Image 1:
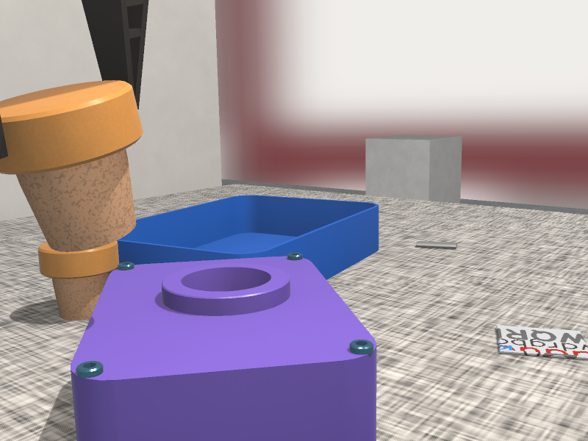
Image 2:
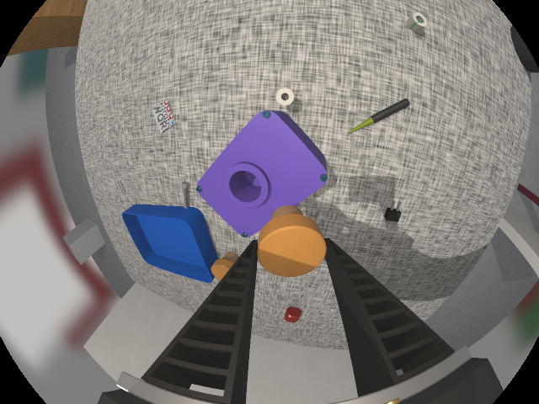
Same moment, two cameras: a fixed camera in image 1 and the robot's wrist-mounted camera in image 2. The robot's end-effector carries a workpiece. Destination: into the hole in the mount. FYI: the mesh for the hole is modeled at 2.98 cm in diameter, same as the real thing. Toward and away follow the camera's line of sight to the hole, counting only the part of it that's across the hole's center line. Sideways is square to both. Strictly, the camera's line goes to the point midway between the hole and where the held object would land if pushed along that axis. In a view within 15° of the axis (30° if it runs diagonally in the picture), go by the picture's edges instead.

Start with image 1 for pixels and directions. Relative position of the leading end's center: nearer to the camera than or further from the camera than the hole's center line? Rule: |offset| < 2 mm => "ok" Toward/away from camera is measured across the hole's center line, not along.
Nearer
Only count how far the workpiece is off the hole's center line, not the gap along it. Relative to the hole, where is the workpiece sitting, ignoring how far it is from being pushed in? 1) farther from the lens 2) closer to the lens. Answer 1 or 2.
2
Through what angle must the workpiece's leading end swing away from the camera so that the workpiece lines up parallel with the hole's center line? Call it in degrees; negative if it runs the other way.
-10
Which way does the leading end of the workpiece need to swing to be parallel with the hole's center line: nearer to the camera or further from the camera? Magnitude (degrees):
Nearer, 10°
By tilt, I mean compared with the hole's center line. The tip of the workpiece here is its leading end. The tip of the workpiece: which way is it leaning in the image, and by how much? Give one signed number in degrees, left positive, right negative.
-10°
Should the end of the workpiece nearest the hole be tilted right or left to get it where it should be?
left
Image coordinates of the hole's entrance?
[226, 278]
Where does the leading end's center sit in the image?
[93, 232]
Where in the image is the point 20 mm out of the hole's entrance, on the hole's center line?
[224, 219]
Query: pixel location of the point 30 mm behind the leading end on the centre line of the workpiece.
[63, 130]
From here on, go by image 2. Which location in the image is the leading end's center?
[287, 219]
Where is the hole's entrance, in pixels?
[244, 187]
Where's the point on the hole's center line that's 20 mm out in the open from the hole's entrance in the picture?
[235, 197]
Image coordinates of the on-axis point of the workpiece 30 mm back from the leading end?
[291, 245]
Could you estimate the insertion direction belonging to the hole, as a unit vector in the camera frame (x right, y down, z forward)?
[0.25, -0.45, 0.86]
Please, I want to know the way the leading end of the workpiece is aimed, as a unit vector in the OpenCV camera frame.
[0.01, -0.45, 0.89]
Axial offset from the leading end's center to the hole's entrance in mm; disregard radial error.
21.5 mm
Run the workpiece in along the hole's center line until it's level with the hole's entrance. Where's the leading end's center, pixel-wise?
[291, 206]
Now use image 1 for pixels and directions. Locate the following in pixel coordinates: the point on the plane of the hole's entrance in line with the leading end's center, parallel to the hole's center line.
[98, 305]
